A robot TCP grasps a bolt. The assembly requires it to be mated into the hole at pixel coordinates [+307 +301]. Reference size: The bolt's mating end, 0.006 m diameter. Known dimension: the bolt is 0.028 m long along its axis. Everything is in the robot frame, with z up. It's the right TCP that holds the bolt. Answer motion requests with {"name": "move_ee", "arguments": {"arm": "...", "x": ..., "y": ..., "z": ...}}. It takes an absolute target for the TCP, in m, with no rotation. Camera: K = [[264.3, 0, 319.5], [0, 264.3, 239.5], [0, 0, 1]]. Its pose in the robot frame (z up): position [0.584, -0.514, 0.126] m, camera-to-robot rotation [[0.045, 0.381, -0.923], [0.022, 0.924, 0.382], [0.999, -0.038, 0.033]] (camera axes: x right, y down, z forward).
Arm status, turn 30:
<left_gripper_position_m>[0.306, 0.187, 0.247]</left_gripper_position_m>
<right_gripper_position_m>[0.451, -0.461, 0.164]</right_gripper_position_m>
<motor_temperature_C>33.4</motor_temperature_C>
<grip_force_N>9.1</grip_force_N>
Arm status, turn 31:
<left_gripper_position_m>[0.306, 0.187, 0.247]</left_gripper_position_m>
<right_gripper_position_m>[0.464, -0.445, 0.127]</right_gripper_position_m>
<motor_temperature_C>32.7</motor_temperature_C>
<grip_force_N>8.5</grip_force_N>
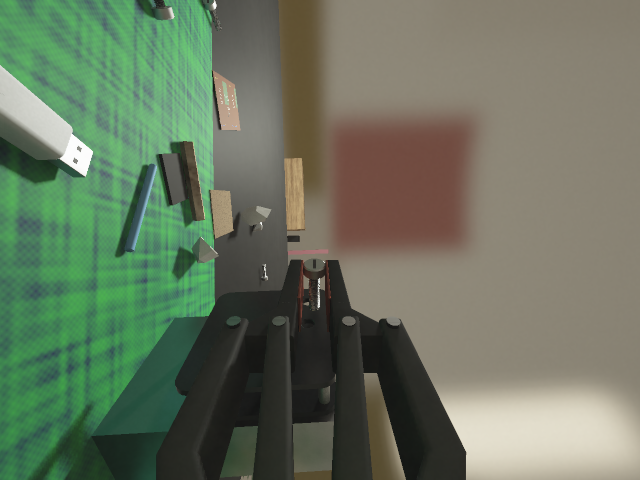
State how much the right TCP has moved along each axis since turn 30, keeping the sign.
[0.013, 0.016, -0.037]
